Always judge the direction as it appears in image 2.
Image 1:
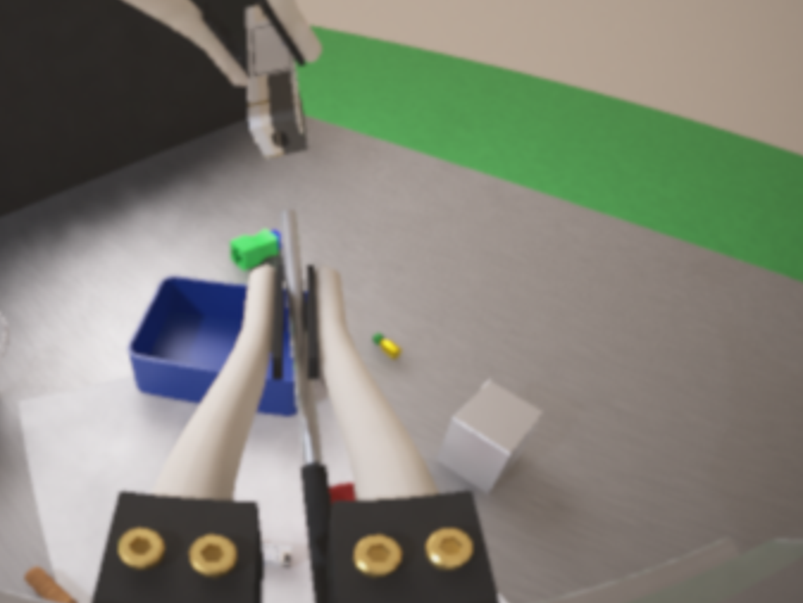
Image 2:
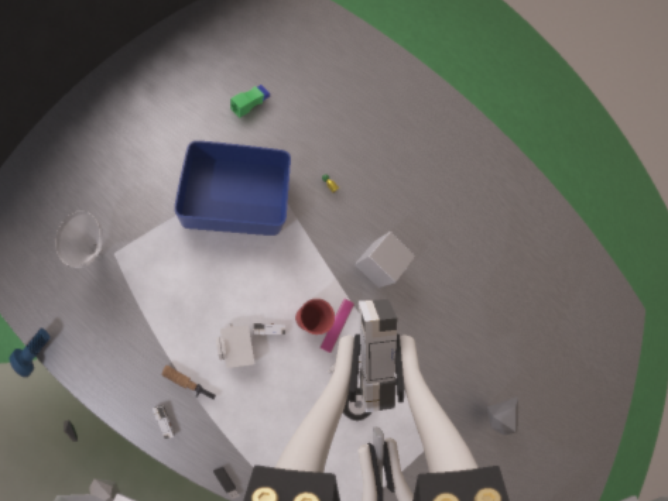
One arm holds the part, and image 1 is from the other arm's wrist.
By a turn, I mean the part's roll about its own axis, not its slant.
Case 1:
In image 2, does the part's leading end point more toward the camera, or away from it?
away
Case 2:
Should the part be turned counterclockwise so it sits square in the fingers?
no
